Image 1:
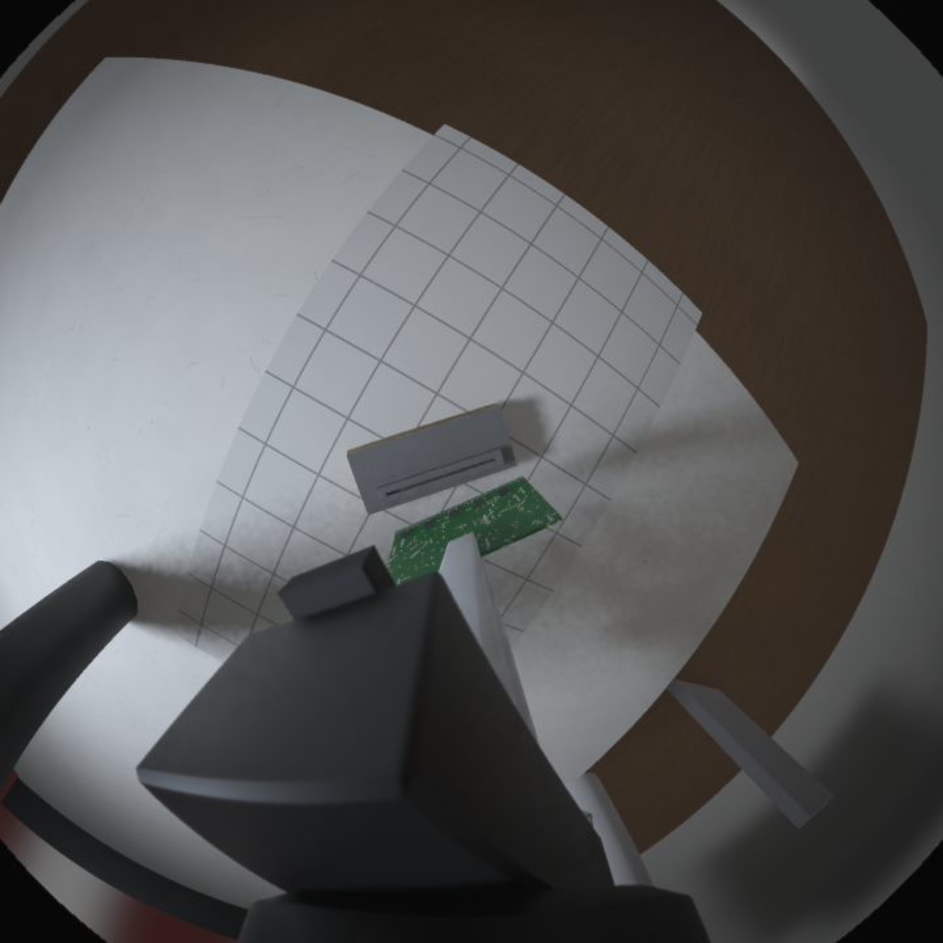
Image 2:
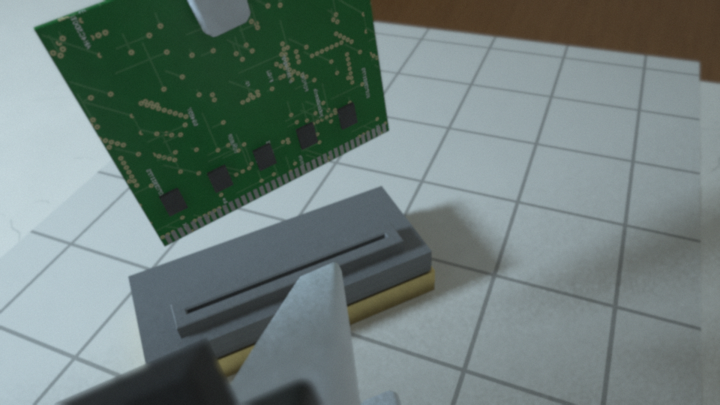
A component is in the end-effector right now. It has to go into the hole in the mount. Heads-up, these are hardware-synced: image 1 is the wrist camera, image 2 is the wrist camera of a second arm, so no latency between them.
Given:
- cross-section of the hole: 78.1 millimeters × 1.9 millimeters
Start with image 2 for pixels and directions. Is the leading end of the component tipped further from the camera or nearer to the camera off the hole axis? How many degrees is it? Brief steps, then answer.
If it were straight, the component would be seen about 50° from end-on
It's seen about 49° from end-on
Its tail end leans 50 - 49 = 1° nearer to the camera, so its leading end points further from the camera
Answer: 1° further

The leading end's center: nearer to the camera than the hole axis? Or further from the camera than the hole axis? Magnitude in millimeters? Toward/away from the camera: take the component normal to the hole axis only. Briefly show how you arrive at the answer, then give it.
Image 2: leading end at (283, 184), hole at (291, 271)
Image 1: leading end at (458, 505), hole at (441, 476)
Let g be the gap along the axis, d the offset away from image 2's camera, and s the offset to the right in image 2
s ≈ 3.7 mm
In image 2 it looks 26.3 mm out along the axis: 0.66 g + 0.75 d - 0.01 s = 26.3
In image 1 it looks 18.5 mm out along the axis: 0.24 g - 0.92 d + 0.32 s = 18.5
Solving: g = 47.3 mm, d = -6.5 mm
Answer: 6.5 mm nearer

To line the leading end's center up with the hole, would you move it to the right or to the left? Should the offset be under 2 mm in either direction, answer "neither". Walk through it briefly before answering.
Leading end at (283, 184), hole at (291, 271)
Gap along the axis ≈ 47.2 mm
Pushed straight in, it lands at (303, 282)
Its miss has a component of 10.1 px to the right
Scale that way ≈ 2.76 px/mm
Offset = 10.1 / 2.76 = 3.7 mm
Answer: Left

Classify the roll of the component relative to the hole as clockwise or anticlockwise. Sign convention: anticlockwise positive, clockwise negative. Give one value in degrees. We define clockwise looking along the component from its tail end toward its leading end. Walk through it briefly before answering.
Across its leading end, its midline runs from (169, 242) to (383, 132)
Matched to the hole, that would run from (165, 233) to (390, 139)
So it's rolled about 7° anticlockwise
Answer: 7
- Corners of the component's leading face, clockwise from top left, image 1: (398, 530), (519, 476), (520, 479), (399, 532)
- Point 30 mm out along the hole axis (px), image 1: (447, 487)
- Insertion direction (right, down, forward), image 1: [-0.18, -0.16, 0.97]
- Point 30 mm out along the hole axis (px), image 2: (277, 212)
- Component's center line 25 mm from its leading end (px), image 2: (261, 118)
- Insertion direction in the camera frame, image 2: [0.07, 0.73, 0.68]
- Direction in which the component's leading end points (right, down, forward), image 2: [0.15, 0.70, 0.70]
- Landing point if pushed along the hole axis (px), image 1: (448, 485)
